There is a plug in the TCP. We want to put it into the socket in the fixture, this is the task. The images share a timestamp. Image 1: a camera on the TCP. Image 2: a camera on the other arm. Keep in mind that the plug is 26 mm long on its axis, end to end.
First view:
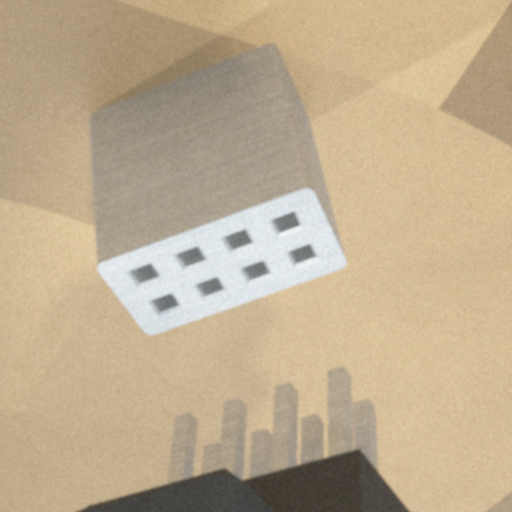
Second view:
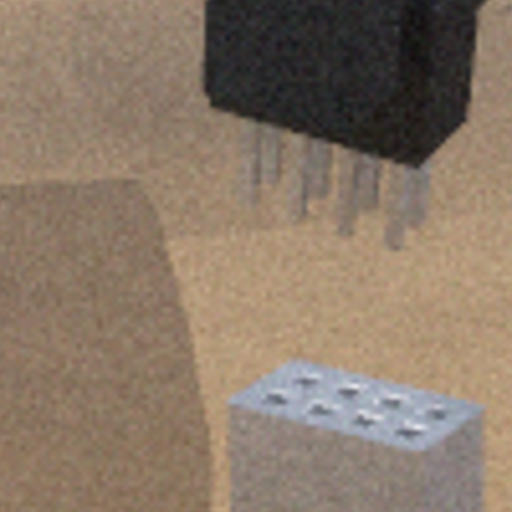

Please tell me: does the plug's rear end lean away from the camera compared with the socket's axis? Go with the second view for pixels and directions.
no
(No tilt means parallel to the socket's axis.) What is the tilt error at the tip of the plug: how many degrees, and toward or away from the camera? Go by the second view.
9.2° away from the camera
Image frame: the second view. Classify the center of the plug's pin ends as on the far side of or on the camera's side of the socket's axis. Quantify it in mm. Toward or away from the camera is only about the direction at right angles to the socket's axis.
1.3 mm to the far side
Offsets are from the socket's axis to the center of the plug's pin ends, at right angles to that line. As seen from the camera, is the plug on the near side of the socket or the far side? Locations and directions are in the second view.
far
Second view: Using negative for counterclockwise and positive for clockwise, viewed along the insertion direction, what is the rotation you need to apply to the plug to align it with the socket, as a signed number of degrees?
+8.1°
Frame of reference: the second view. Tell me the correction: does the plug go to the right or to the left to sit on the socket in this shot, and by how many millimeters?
To the right, 2.0 millimeters
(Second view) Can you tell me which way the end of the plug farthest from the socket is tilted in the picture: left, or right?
Right
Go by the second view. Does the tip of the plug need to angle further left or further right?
Further right
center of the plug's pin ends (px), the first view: (274, 412)
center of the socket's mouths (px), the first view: (224, 265)
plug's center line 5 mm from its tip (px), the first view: (272, 459)
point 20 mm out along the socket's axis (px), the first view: (250, 429)
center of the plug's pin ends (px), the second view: (331, 213)
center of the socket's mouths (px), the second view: (355, 404)
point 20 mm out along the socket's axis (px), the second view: (352, 208)
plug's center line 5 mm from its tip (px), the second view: (335, 166)
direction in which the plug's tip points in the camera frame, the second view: [-0.08, 0.75, 0.66]
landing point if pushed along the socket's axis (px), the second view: (335, 399)
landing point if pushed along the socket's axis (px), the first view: (246, 258)
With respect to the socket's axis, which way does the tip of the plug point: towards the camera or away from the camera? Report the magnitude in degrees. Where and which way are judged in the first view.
2.6° away
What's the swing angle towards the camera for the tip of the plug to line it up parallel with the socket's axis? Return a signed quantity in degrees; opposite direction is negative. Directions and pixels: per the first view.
2.6
